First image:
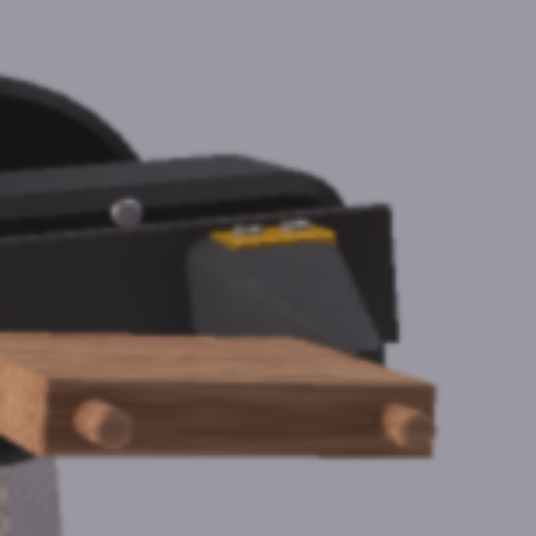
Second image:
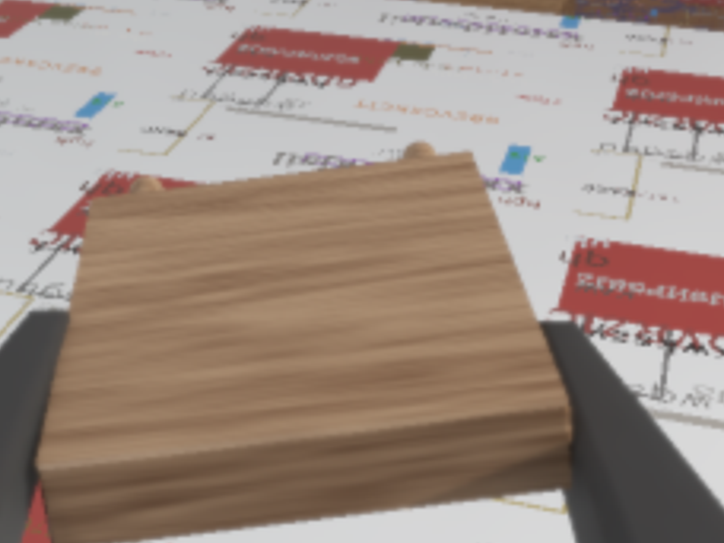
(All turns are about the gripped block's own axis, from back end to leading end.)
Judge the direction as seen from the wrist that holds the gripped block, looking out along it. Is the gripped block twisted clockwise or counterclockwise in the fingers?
Counterclockwise
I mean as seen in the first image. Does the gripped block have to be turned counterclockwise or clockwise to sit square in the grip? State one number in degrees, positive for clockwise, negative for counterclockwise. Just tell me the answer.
-8
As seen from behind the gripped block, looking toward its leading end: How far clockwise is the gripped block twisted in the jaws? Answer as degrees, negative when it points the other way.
-8
